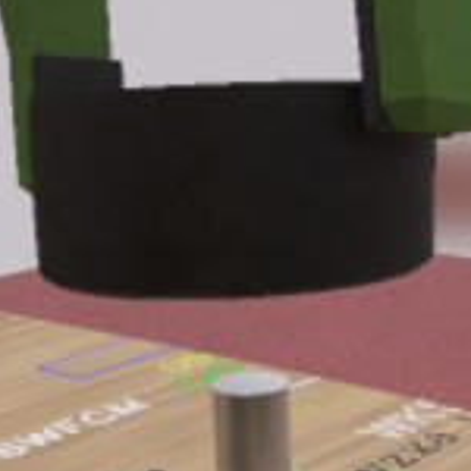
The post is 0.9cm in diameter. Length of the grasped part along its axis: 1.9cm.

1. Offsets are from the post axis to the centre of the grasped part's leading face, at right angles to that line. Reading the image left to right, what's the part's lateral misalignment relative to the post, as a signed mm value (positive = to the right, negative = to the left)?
-1 mm

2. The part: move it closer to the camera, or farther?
Farther
